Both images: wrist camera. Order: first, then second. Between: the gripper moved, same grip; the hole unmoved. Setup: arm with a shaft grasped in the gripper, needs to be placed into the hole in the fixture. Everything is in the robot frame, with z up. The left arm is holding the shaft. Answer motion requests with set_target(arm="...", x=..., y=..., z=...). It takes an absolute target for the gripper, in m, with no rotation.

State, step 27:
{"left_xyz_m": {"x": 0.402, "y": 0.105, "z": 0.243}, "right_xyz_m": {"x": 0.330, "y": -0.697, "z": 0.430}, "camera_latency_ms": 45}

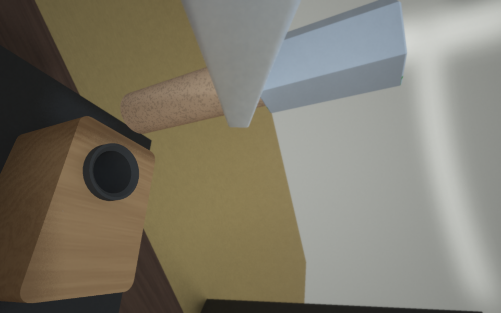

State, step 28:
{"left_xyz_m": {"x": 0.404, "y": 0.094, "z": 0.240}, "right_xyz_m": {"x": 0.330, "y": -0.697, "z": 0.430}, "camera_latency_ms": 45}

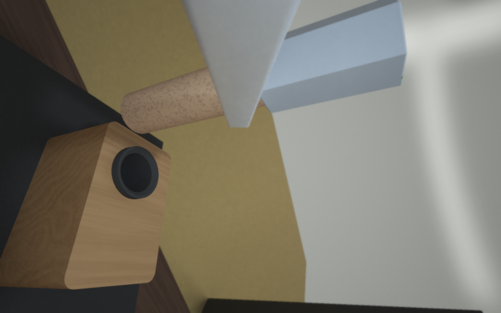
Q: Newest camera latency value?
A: 45 ms
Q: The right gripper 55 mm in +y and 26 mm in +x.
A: set_target(arm="right", x=0.356, y=-0.642, z=0.430)
